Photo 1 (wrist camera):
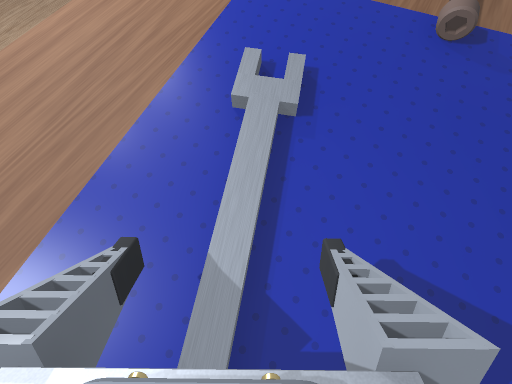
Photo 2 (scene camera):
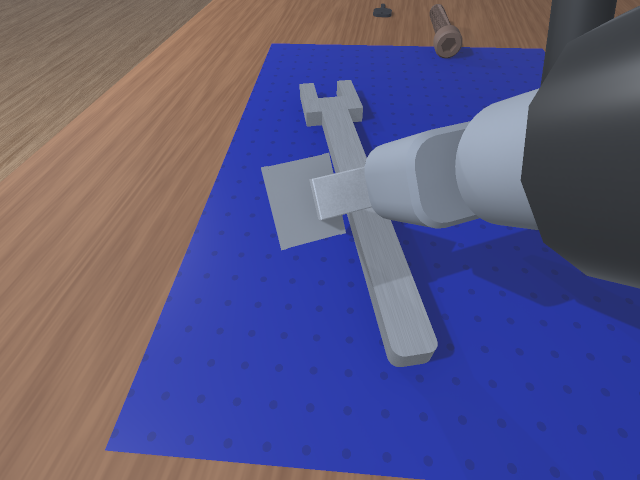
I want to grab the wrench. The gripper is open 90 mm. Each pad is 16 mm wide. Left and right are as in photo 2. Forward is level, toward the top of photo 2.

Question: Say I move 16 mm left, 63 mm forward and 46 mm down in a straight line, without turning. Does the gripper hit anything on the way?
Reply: Yes.
